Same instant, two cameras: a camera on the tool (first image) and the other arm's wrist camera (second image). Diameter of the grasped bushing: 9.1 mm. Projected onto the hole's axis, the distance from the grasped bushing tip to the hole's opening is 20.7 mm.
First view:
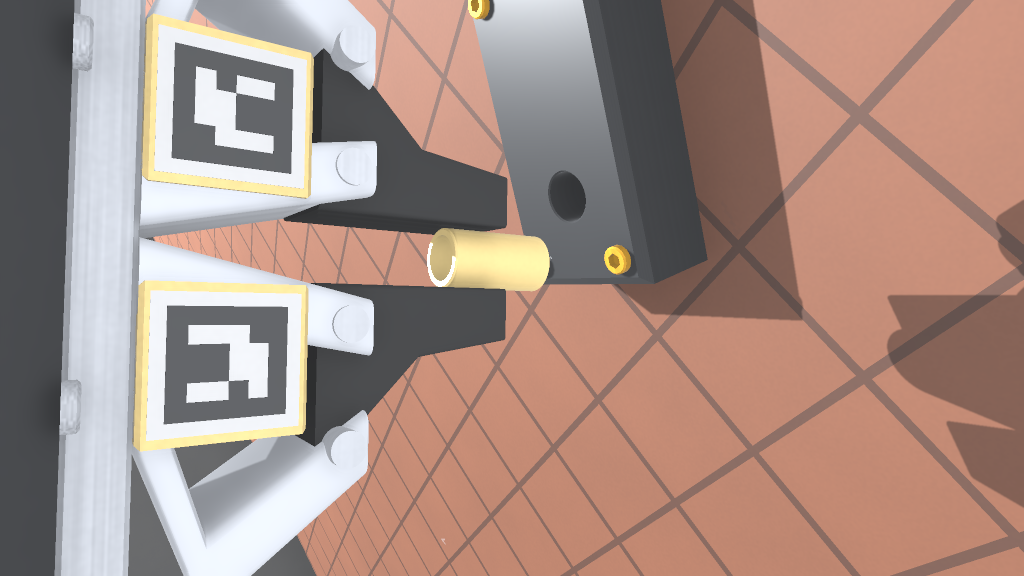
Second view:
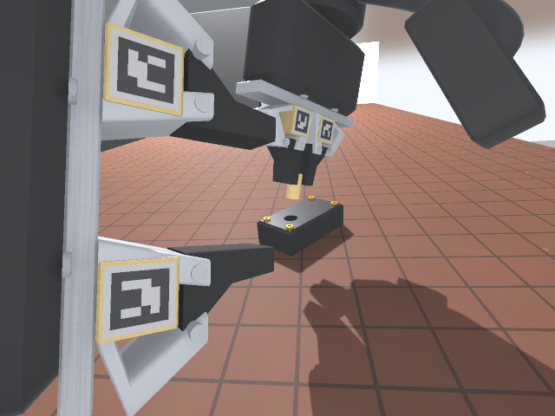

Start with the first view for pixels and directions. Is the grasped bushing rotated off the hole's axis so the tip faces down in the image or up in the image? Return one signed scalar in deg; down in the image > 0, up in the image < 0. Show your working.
Tip at (532, 263)
10 mm back along its center line: (482, 260)
If it were straight, that would be at (485, 280)
The difference has a component of 20.0 px up in the image
At about 6.34 px/mm, that's 20.0 / 6.34 = 3.2 mm
Its tail end leans asin(3.2 / 10) = 19° that way, so its tip points down in the image
Final answer: 19
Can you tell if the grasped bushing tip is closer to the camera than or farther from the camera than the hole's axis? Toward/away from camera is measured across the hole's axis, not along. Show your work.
The first view: tip at (532, 263), hole at (566, 197)
The second view: tip at (292, 198), hole at (290, 218)
Let g be the gap along the axis, d the offset away from the first view's camera, and s the offset downward in the first view
s ≈ 9.6 mm
In the first view it looks 8.4 mm out along the axis: 0.74 g + 0.68 d - 0.04 s = 8.4
In the second view it looks 2.1 mm across the axis (right is positive): -0.81 d - 0.59 s = 2.1
Solving: g = 20.7 mm, d = -9.6 mm
Final answer: closer
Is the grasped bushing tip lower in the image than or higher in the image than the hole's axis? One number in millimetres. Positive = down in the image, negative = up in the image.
9.6
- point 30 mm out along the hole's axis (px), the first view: (440, 233)
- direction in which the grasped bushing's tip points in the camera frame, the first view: [0.81, 0.03, 0.58]
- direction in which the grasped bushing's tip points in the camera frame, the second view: [-0.13, 0.98, 0.14]
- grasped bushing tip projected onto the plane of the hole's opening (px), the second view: (294, 225)
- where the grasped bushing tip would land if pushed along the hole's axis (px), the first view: (614, 234)
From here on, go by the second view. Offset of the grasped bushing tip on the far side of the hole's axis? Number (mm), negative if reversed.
-13.5
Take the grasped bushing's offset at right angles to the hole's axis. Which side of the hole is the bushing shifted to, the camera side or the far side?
The camera side, 13.5 mm.
